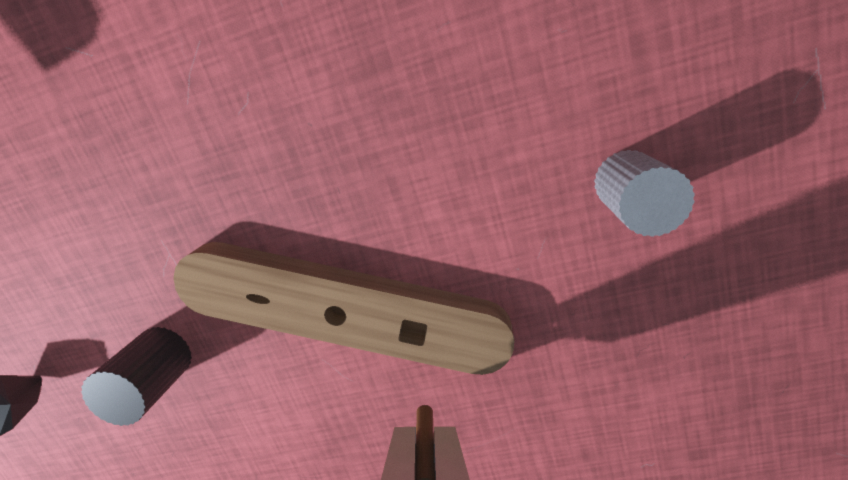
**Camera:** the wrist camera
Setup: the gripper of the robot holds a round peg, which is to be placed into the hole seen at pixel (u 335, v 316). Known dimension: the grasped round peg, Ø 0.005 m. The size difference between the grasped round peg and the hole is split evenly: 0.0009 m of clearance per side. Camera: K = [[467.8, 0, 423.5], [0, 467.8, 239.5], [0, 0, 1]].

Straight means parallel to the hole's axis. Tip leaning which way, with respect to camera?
Away from the camera.
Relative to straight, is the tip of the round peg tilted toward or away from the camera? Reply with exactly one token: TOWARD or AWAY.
AWAY
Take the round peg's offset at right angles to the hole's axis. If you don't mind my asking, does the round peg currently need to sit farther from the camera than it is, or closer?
closer
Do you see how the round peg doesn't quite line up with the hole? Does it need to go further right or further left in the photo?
It needs to go further left.
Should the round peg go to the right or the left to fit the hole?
It should go to the left.
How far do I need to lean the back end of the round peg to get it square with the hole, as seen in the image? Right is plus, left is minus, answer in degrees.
-4°
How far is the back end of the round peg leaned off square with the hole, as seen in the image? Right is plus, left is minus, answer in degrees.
4°
